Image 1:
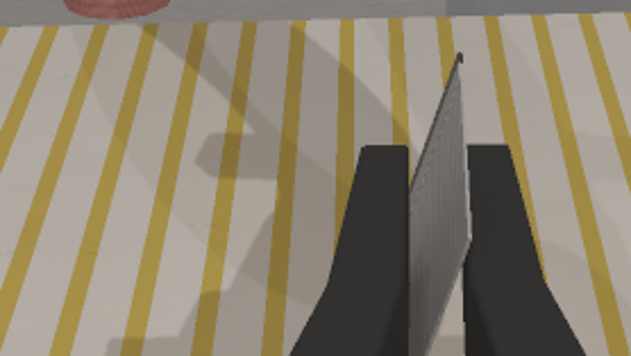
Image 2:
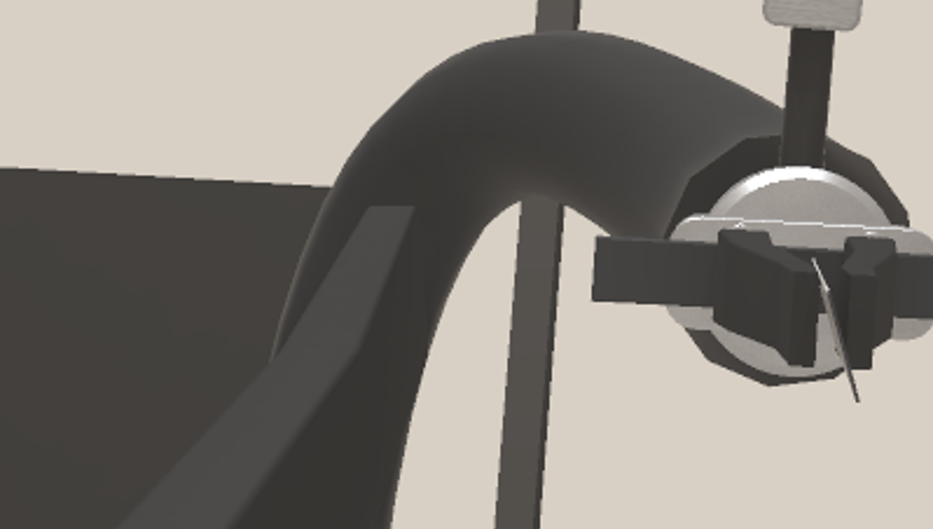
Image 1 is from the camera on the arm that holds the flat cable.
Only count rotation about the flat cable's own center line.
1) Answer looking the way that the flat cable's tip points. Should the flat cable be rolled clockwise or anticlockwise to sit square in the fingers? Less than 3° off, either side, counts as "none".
anticlockwise
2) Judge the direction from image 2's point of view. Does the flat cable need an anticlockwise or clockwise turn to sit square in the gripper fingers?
clockwise
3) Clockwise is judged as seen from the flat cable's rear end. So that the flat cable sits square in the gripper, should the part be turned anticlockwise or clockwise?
anticlockwise
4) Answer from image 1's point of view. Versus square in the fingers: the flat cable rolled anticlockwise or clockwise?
clockwise
